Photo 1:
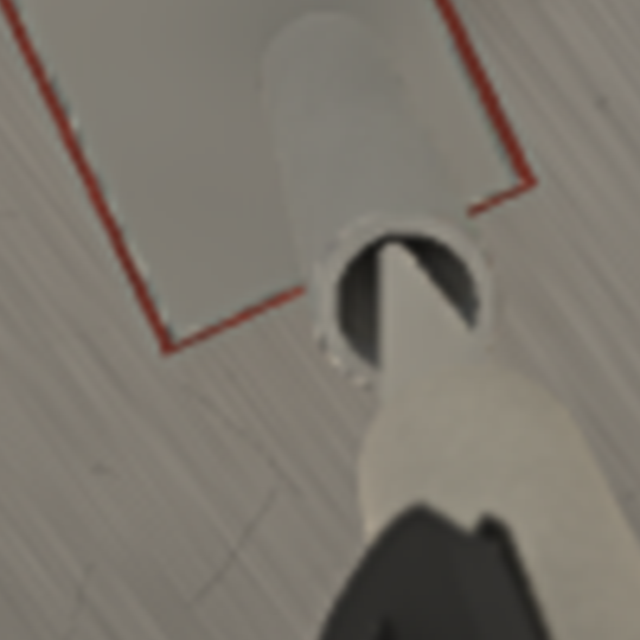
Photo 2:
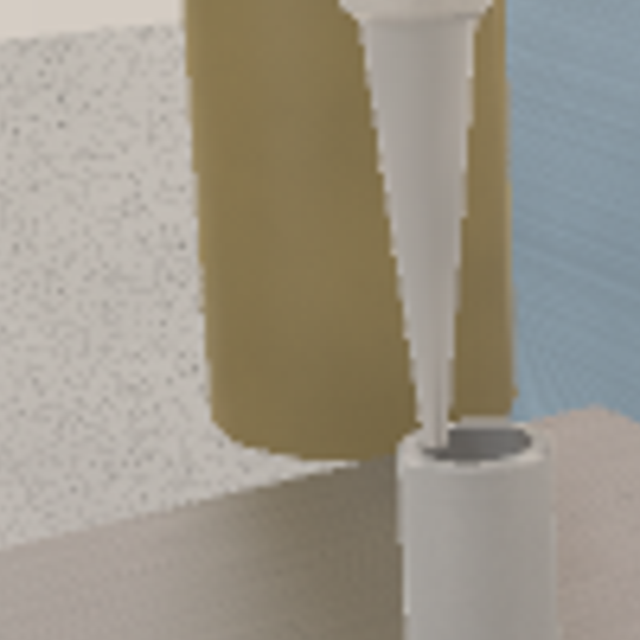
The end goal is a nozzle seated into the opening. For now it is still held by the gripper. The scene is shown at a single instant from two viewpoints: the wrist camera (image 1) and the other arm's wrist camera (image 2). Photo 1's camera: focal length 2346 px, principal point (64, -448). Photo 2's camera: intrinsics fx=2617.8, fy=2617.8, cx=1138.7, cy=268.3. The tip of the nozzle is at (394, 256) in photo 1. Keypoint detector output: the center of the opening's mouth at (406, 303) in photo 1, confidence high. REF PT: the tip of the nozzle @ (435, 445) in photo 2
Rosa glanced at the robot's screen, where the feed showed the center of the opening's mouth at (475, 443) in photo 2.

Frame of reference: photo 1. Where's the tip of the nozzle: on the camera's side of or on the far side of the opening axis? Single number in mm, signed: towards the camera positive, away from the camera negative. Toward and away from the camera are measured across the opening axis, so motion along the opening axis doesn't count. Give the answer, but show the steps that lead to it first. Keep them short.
Photo 1: tip at (394, 256), opening at (406, 303)
Photo 2: tip at (435, 445), opening at (475, 443)
Let g be the gap along the axis, d the offset away from photo 1's camera, and s the offset to the right in photo 1
s ≈ 0.3 mm
In photo 1 it looks -3.4 mm out along the axis: 0.32 g + 0.95 d = -3.4
In photo 2 it looks 0.0 mm out along the axis: 0.94 g + 0.08 d + 0.33 s = 0.0
Solving: g = 0.2 mm, d = -3.6 mm
Answer: +3.6

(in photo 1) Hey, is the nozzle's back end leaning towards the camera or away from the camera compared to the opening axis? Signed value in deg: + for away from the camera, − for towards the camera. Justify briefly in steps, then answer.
Tip at (394, 256)
30 mm back along its center line: (446, 403)
If it were straight, that would be at (446, 403)
The difference has a component of 0.0 px away from the camera
At about 16.28 px/mm, that's 0.0 / 16.28 = 0.0 mm
Its back end leans asin(0.0 / 30) = 0° that way
Answer: 0

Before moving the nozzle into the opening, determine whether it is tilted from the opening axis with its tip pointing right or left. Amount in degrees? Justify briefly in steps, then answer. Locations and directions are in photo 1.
Tip at (394, 256)
30 mm back along its center line: (446, 403)
If it were straight, that would be at (446, 403)
The difference has a component of 0.0 px left
At about 16.22 px/mm, that's 0.0 / 16.22 = 0.0 mm
Its back end leans asin(0.0 / 30) = 0° that way
Answer: 0°
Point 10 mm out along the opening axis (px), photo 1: (422, 349)
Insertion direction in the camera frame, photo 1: [0.03, 0.00, 1.00]
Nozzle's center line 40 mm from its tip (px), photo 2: (418, 24)
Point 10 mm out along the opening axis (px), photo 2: (471, 342)
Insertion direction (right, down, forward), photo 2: [-0.04, 0.96, 0.28]
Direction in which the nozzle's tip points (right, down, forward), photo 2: [-0.04, 0.96, 0.28]
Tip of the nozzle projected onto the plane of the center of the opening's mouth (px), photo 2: (435, 447)
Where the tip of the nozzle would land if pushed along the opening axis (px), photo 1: (393, 256)
